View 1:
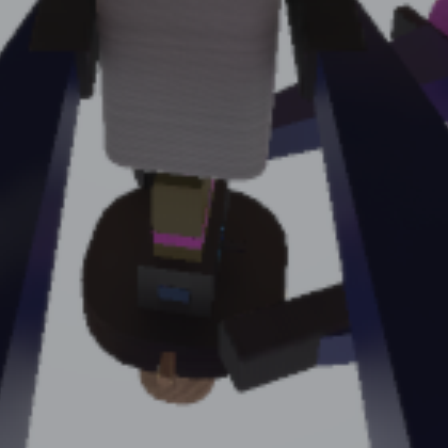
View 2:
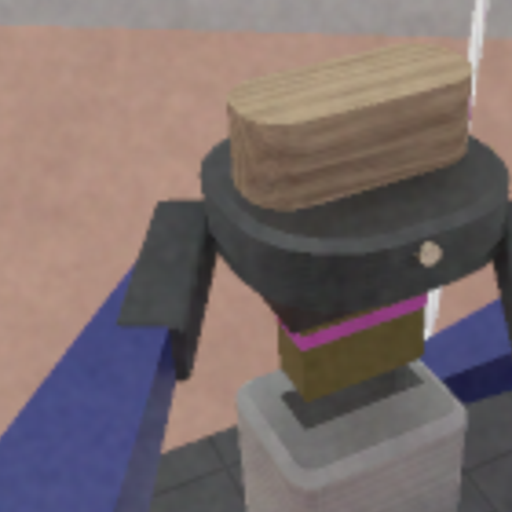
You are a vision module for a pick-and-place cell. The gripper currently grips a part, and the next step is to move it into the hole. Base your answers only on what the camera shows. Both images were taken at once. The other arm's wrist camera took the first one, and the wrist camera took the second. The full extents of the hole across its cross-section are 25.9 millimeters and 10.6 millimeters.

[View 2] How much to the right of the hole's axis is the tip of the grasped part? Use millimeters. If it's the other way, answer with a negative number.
-0.1
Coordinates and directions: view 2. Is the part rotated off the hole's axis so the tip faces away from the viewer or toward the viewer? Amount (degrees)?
0°
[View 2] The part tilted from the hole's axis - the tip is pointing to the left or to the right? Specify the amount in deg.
0°
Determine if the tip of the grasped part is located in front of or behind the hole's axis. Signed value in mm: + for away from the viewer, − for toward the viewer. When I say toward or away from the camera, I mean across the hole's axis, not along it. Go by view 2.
-0.1
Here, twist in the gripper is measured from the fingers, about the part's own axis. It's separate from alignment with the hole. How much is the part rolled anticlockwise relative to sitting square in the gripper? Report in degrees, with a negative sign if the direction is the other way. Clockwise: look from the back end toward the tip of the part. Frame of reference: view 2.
+30
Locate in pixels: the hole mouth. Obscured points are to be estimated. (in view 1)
[187, 123]
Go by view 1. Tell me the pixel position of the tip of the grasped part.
[187, 146]
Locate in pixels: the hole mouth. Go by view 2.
[352, 388]
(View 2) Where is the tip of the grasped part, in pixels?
[352, 365]
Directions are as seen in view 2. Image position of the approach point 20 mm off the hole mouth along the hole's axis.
[352, 305]
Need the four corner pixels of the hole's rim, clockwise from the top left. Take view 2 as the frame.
[278, 394], [395, 351], [425, 382], [304, 430]
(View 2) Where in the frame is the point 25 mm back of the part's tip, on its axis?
[352, 254]
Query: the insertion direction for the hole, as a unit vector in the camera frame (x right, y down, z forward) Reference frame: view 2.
[0.04, 0.82, 0.57]
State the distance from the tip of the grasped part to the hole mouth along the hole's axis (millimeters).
5.9
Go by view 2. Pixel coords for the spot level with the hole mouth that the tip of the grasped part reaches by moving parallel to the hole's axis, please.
[352, 389]
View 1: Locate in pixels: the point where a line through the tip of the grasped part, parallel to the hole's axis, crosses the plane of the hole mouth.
[187, 123]
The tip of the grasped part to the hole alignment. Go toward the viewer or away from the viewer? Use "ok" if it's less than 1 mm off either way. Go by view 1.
ok
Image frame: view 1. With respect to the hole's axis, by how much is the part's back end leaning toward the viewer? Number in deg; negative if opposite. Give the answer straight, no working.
0
